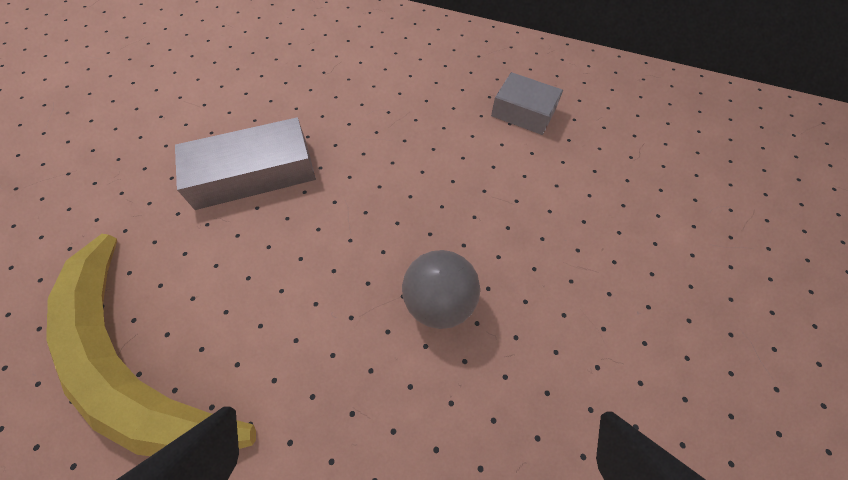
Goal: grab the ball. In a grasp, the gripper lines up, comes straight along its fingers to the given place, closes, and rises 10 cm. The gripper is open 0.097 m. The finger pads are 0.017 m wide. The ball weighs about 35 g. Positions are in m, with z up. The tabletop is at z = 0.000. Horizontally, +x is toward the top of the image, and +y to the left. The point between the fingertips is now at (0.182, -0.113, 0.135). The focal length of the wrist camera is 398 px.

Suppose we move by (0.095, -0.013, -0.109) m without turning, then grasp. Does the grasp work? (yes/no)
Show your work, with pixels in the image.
Open fingertips: (362, 276) and (517, 279)
Their height above the table: 0.026 m
Way in: clear.
The fingers overlap it by 0.027 m from their tips.
Width at the pads: 0.047 m
Once gripped, the pads press on it head-on.
Weight: about 35 g
Center of mass: (440, 288)
The pads can hold that.
Answer: yes
